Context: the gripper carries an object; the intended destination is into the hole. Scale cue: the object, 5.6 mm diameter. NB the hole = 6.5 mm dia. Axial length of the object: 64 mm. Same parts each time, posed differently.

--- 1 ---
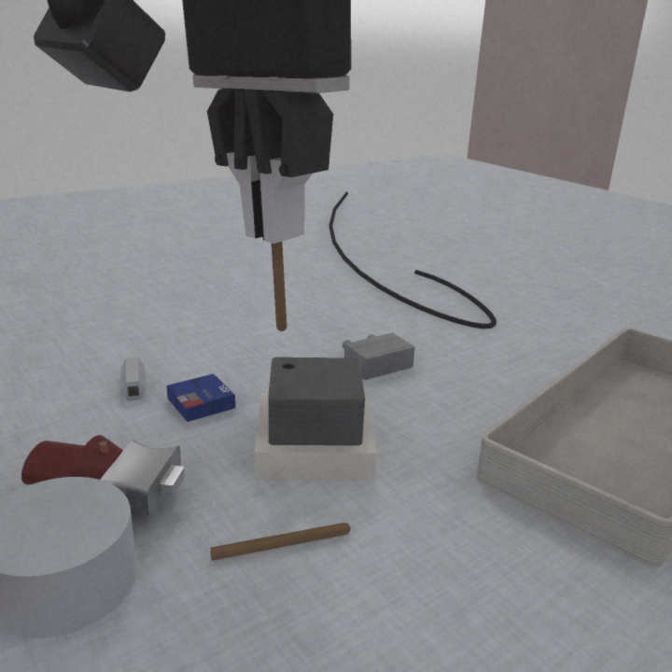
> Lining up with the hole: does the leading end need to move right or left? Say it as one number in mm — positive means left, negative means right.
-3.6
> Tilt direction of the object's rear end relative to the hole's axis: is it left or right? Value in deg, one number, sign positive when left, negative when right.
3.4
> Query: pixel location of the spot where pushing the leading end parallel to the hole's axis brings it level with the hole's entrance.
(281, 368)
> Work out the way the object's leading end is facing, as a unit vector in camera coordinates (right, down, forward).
[0.02, 0.91, 0.40]

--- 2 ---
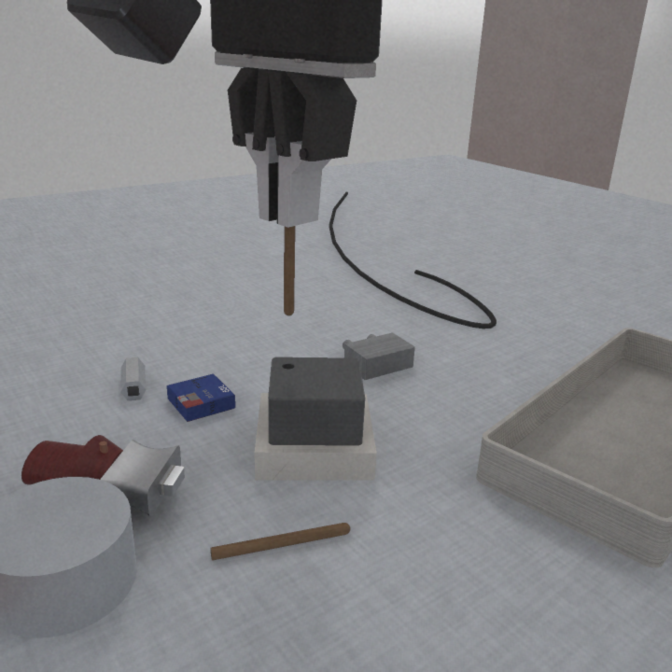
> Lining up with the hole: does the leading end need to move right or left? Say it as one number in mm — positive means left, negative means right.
0.0
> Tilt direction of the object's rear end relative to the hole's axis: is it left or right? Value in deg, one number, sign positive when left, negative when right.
0.0
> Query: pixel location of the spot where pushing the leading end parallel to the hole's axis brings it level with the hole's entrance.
(288, 365)
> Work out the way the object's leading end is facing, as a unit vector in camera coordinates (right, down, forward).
[-0.04, 0.91, 0.42]

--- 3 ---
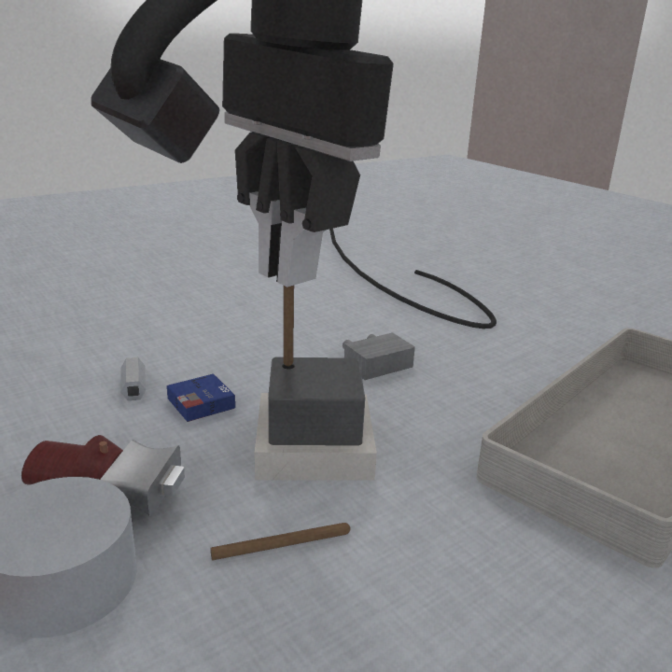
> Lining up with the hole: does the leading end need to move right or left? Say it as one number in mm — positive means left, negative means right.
-0.1
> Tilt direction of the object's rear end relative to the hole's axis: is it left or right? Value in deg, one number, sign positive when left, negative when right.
0.0
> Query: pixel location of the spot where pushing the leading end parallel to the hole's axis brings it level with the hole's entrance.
(288, 365)
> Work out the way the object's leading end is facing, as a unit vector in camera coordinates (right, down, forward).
[-0.04, 0.91, 0.42]

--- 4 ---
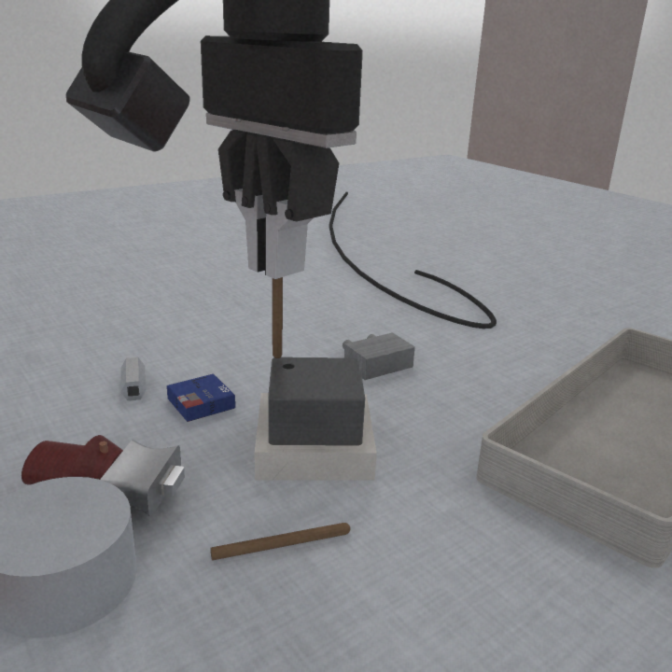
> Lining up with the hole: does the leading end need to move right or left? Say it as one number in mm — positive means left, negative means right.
-6.1
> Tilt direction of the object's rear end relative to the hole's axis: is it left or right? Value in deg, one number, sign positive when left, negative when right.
0.0
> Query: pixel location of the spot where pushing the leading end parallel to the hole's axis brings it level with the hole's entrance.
(277, 359)
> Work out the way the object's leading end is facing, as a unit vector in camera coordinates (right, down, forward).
[-0.04, 0.91, 0.42]
